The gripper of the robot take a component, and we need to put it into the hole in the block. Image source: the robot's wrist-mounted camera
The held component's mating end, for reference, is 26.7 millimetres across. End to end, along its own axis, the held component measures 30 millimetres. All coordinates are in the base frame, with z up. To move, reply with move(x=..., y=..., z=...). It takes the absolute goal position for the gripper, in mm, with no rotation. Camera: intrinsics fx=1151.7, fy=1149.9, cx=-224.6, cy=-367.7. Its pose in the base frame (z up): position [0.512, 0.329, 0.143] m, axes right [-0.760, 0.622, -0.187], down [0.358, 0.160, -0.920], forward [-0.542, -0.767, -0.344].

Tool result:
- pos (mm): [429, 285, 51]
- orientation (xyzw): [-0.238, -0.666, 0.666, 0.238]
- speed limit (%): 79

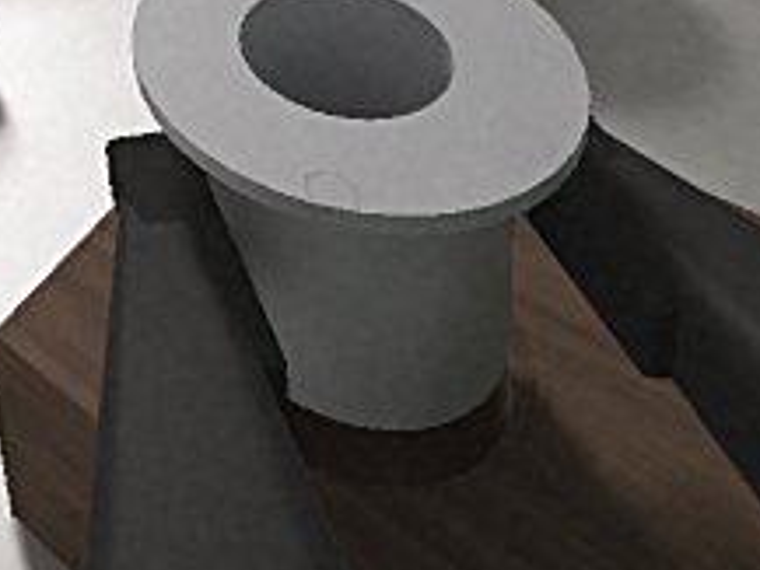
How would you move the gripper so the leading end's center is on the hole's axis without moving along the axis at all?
move(x=429, y=284, z=51)
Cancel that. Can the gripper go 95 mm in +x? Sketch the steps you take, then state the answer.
Now at [429, 285, 51]
Move by [95, 0, 0]
x: 429 + 95 = 524
y: 285 + 0 = 285
z: 51 + 0 = 51
So: move(x=524, y=285, z=51)
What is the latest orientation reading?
[-0.238, -0.666, 0.666, 0.238]
